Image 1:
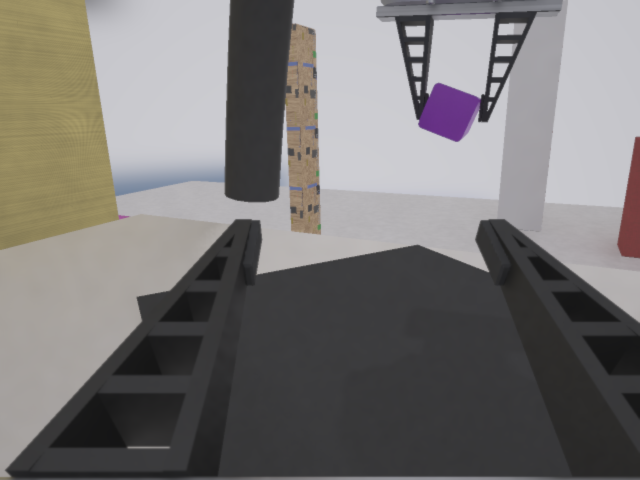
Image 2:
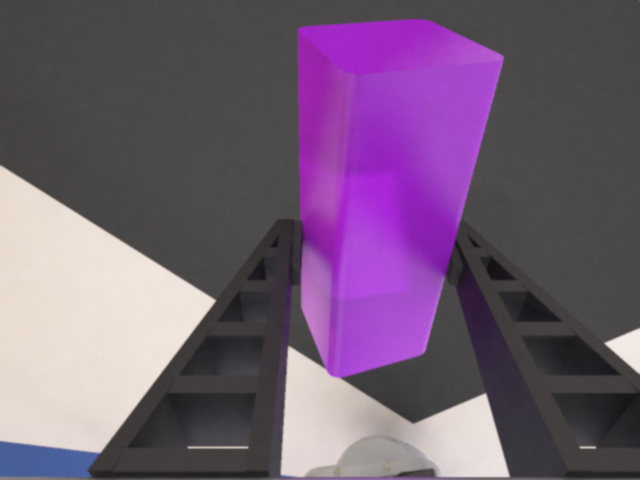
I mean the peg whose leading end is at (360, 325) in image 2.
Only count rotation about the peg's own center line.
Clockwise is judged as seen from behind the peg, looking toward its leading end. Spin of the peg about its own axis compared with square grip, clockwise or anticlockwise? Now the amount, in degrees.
anticlockwise, 18°
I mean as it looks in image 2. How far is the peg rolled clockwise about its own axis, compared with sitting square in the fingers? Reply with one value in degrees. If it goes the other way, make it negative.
-18
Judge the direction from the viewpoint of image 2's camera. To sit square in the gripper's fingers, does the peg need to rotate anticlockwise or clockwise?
clockwise
